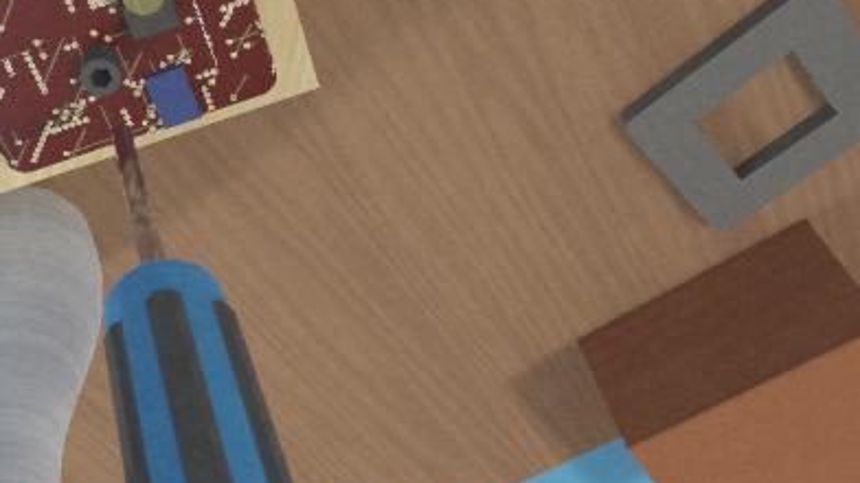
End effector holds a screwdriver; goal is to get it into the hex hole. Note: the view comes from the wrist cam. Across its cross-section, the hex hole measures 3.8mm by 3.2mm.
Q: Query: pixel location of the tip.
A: [121, 132]

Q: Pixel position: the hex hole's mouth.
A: [100, 78]

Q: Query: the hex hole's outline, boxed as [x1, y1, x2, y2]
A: [89, 68, 112, 87]

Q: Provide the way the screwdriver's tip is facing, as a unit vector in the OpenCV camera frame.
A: [-0.18, -0.60, 0.78]

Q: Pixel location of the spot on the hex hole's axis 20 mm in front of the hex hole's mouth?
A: [101, 148]

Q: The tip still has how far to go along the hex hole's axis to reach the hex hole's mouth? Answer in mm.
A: 13.1 mm

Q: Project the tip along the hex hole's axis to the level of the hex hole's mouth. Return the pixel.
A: [119, 87]

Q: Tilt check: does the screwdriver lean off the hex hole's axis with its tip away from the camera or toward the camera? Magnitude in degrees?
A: 8° away

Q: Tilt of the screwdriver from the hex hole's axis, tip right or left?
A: left

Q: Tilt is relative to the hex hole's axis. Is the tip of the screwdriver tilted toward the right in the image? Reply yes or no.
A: no

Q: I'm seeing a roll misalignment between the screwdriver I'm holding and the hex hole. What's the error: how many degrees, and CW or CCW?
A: 18° CW

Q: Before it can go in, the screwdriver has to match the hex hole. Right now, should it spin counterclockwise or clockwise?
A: counterclockwise

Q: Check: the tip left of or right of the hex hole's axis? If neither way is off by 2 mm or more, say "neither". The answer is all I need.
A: right

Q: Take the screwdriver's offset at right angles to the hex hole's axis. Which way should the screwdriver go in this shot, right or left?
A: It should go left.

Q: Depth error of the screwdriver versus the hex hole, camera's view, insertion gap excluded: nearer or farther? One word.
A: farther

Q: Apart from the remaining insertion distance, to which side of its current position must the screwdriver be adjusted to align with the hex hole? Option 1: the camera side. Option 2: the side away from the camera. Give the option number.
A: 1
